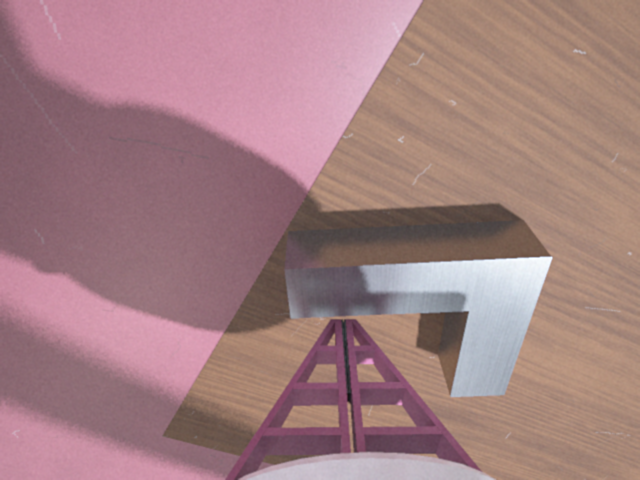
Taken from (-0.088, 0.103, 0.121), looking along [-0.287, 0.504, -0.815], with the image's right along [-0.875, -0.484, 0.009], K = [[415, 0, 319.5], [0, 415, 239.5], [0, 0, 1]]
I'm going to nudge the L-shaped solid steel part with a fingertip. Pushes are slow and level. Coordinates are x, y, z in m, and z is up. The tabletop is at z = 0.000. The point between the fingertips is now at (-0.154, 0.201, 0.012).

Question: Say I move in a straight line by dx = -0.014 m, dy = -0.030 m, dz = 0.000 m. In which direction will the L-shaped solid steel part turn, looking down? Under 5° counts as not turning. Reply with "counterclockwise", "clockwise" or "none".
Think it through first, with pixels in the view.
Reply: The push goes from (343, 324) to (421, 284).
In the view, it goes mostly right.
The center of mass is at (437, 295).
The push's line passes above the center of mass.
Pushing right, above the center of mass, turns it clockwise.
Answer: clockwise
